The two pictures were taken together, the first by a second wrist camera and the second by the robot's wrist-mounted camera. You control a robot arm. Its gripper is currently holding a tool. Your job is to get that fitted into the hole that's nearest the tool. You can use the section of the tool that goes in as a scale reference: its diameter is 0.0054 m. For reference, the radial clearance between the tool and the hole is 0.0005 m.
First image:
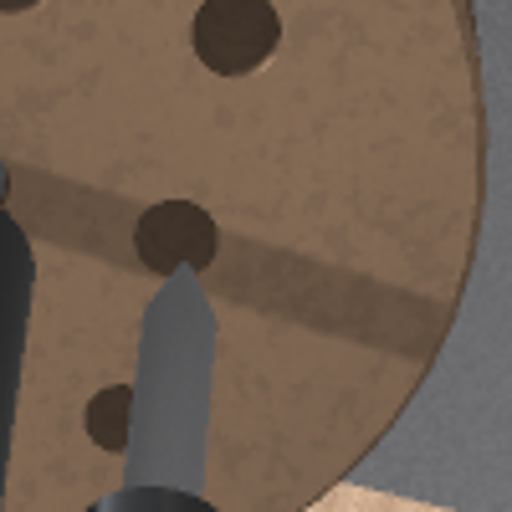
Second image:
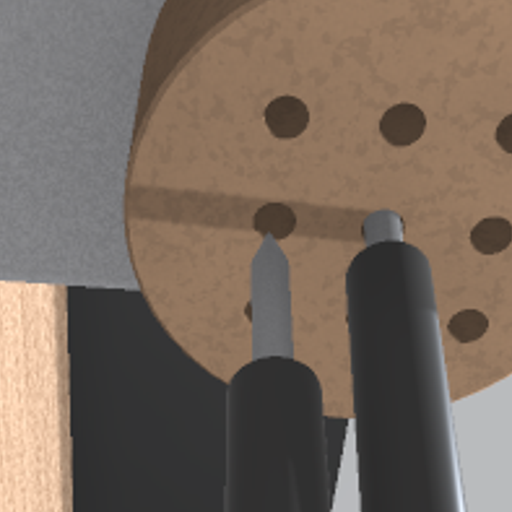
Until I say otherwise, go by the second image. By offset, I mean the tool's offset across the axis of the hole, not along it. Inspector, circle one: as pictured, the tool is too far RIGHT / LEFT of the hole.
Left
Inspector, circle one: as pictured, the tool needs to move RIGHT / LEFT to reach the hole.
Right
